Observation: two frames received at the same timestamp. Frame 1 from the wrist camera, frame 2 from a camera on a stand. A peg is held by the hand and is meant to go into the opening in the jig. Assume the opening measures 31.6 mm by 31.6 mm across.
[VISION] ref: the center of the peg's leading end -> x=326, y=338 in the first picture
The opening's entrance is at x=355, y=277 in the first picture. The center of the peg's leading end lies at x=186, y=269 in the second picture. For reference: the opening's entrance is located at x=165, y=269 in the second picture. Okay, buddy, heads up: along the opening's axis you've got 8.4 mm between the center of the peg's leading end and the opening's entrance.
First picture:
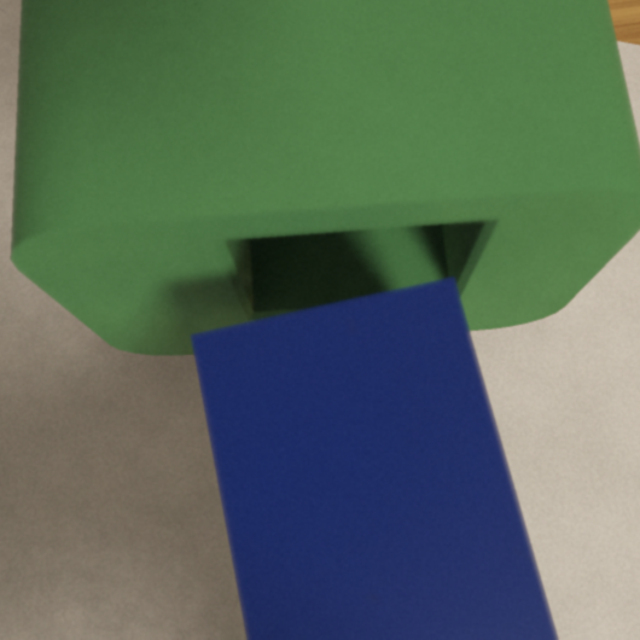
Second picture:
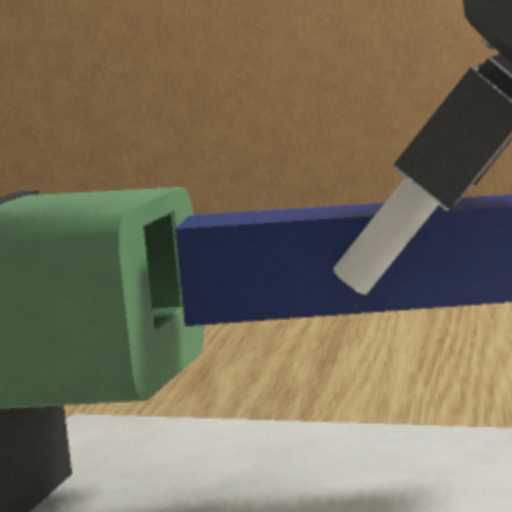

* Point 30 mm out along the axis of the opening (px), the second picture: x=257, y=264

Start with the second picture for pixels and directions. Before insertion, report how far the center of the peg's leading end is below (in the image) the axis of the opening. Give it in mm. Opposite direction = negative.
1
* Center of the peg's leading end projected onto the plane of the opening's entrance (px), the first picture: x=322, y=279

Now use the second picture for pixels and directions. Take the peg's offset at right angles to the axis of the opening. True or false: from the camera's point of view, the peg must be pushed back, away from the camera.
True

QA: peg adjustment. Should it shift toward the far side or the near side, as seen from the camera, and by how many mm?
Far side, 5 mm

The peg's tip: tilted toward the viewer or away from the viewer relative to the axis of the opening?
Toward

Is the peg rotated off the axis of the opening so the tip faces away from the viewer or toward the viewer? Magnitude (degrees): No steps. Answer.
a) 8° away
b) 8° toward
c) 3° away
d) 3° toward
b
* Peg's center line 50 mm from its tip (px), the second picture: x=345, y=258

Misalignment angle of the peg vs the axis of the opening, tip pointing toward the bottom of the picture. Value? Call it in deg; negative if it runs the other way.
1

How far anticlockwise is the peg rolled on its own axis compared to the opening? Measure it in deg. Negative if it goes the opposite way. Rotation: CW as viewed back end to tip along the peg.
0

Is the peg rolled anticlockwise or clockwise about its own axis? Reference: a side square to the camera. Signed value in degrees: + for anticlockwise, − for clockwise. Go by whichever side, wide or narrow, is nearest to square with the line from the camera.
9
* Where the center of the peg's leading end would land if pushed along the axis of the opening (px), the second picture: x=160, y=271
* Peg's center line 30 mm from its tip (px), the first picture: x=380, y=567
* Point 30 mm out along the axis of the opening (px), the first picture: x=377, y=499

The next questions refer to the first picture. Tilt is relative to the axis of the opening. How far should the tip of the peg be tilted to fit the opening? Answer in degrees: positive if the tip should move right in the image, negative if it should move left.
+8°

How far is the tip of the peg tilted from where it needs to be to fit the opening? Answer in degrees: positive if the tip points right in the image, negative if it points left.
-8°

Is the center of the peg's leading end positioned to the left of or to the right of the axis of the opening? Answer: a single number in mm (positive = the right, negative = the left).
-5

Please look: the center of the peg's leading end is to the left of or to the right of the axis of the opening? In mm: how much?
Left, 5 mm
